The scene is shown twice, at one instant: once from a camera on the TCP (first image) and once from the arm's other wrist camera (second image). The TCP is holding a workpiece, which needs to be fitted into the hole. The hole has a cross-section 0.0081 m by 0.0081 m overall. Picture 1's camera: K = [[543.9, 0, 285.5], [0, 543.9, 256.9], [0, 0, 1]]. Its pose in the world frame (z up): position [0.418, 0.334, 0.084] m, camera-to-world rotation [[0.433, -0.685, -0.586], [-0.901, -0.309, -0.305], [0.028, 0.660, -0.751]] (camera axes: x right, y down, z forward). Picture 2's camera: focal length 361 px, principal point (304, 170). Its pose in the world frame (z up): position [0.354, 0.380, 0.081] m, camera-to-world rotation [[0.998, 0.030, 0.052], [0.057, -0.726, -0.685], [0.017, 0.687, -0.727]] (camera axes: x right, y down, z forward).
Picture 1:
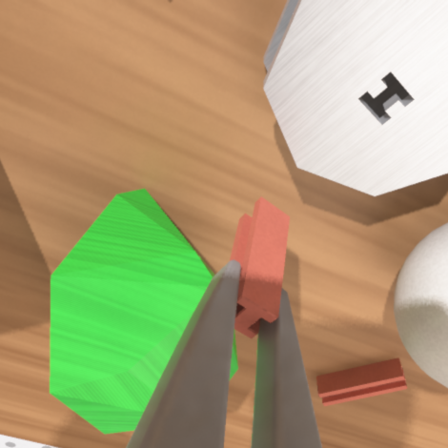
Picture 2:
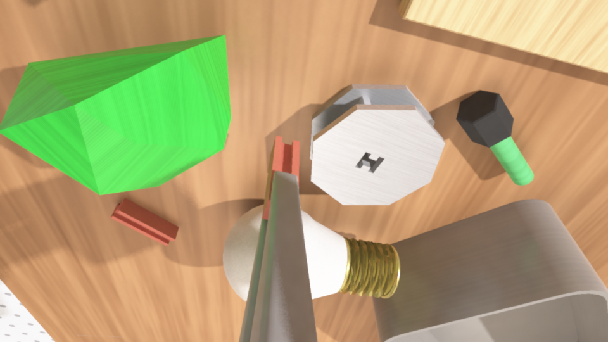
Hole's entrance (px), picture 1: (386, 99)
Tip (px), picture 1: (264, 217)
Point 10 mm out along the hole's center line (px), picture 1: (395, 123)
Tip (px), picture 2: (284, 147)
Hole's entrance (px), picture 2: (369, 162)
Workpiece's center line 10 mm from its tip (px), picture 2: (283, 166)
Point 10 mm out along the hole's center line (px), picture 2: (373, 182)
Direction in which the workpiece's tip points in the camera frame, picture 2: [0.00, -0.61, 0.79]
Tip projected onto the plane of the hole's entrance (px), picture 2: (285, 133)
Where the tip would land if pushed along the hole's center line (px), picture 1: (264, 196)
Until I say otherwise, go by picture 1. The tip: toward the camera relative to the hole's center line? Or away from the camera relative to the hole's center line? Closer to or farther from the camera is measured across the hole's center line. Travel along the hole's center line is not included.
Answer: Away
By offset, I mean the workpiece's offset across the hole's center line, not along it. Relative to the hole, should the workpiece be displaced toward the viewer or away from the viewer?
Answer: Toward the viewer
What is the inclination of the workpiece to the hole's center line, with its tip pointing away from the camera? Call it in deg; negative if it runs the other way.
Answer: +2
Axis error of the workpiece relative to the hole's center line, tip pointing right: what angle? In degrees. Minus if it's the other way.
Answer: +5
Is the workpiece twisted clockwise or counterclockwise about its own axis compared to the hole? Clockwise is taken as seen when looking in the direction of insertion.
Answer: Counterclockwise
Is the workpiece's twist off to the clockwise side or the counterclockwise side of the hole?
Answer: counterclockwise
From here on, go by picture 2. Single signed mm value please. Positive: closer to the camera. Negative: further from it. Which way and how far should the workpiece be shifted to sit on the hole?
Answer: -18.0
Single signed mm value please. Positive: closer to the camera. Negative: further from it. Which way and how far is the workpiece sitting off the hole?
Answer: 18.0
